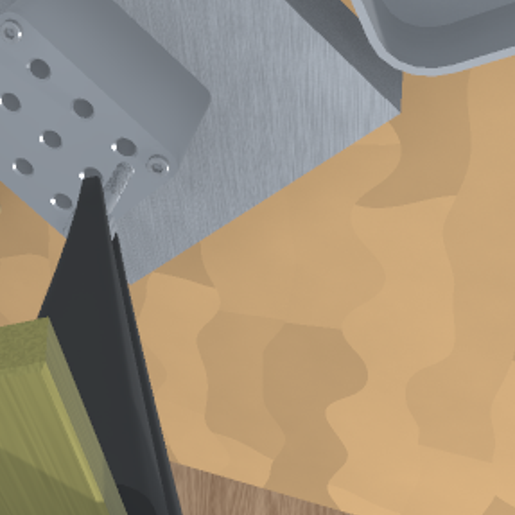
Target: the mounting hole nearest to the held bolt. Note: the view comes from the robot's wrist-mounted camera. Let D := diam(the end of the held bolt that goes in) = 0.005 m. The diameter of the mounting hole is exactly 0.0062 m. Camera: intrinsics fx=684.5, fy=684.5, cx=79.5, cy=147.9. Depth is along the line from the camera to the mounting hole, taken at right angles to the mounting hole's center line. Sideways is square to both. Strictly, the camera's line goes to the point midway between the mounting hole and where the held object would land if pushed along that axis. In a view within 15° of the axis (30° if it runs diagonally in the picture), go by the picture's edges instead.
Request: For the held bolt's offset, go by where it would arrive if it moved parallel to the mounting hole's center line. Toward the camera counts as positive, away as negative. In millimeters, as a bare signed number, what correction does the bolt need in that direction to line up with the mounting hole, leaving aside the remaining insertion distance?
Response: -2
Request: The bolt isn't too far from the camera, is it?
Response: No, it isn't.
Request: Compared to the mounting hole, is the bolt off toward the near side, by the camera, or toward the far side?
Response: Toward the near side, 2 mm.
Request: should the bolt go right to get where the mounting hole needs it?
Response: no
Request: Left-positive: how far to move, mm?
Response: 3 mm
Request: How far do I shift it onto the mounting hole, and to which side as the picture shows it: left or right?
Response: 3 mm to the left
